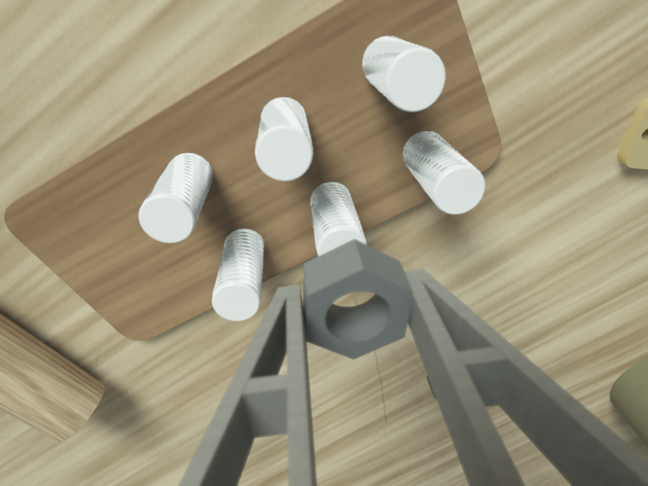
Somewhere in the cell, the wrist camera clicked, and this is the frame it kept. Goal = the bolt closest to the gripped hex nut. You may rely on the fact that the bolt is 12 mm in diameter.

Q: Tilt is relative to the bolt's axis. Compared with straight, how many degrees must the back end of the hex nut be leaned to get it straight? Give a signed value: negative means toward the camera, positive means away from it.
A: -3°
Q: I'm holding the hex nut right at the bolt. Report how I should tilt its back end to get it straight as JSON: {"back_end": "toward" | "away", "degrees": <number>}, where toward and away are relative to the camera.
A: {"back_end": "toward", "degrees": 3}
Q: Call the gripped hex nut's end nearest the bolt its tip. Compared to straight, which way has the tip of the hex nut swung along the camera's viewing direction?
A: Toward the camera
